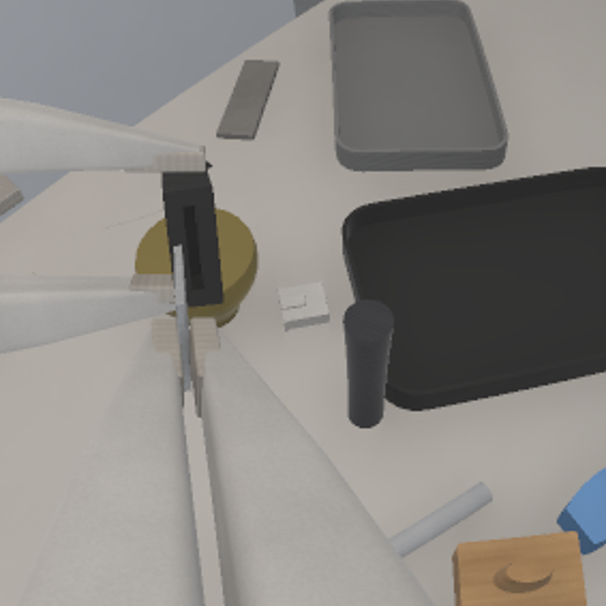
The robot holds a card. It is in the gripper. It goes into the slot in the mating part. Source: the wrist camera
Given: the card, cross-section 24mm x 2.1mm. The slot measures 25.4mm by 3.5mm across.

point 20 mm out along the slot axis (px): (198, 273)
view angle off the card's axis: 27°
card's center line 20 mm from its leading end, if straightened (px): (184, 316)
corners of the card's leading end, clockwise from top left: (173, 245), (181, 245), (188, 324), (181, 324)
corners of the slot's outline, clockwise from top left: (183, 207), (195, 205), (204, 289), (192, 290)
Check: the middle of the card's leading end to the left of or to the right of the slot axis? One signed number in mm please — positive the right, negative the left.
-4.8
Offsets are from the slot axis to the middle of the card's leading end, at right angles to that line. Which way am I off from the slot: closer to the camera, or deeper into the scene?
Deeper into the scene.
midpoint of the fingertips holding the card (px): (183, 338)
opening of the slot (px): (194, 249)
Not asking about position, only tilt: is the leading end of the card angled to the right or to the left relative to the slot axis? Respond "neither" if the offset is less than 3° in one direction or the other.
neither
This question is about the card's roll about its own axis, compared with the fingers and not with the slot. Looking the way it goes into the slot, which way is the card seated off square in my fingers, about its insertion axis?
Counterclockwise
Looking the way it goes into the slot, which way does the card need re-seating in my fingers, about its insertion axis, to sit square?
Clockwise
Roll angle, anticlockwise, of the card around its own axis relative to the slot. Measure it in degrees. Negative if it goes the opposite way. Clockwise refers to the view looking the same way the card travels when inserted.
-1
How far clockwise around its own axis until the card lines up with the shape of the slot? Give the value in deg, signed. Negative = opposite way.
-1
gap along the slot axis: 15.0 mm
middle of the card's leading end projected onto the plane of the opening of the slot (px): (179, 267)
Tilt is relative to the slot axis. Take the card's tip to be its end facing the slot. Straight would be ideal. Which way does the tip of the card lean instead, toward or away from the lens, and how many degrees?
Toward the lens, 5°
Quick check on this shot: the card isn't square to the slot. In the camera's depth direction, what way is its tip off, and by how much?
Toward the camera, 5°
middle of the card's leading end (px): (181, 286)
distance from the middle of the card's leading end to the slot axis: 6.8 mm
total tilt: 6°
